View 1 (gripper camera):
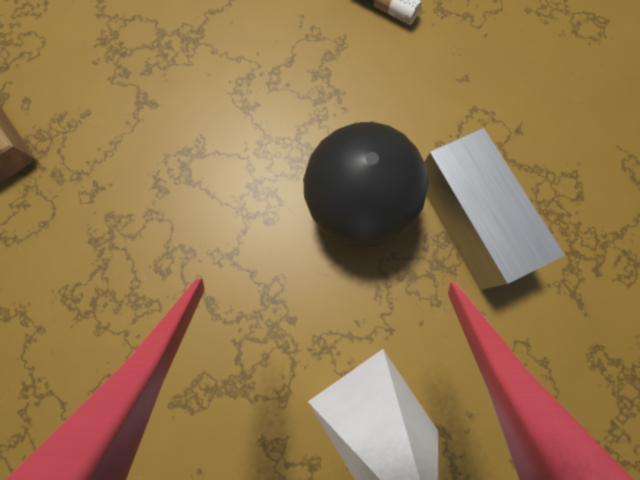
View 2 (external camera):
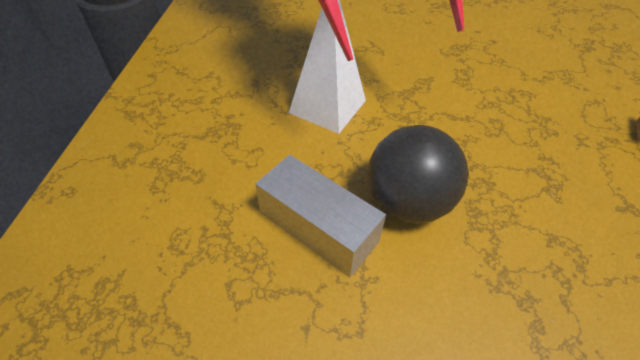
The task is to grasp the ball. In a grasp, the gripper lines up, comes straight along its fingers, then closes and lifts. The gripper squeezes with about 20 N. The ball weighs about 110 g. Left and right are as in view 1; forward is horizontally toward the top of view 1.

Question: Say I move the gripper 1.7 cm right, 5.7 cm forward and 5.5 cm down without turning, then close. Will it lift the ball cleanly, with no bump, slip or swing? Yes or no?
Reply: Yes

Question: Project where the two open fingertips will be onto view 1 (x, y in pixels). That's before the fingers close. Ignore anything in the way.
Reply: (273, 192) and (437, 194)

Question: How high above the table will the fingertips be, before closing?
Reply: 4.3 cm

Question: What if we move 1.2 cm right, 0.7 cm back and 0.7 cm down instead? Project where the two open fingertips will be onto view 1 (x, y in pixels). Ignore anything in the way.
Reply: (238, 303) and (475, 307)

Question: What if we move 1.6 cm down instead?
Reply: (216, 288) and (435, 291)

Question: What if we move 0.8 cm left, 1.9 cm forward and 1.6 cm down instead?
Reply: (201, 242) and (413, 246)

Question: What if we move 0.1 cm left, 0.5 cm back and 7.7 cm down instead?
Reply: (245, 307) and (403, 310)

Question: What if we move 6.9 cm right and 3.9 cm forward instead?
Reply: (384, 184) and (617, 187)

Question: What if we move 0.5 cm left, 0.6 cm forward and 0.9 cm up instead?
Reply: (182, 263) and (441, 267)

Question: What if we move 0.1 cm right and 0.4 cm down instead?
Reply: (208, 284) and (446, 288)

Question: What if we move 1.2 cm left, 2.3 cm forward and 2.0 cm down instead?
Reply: (196, 235) and (403, 238)
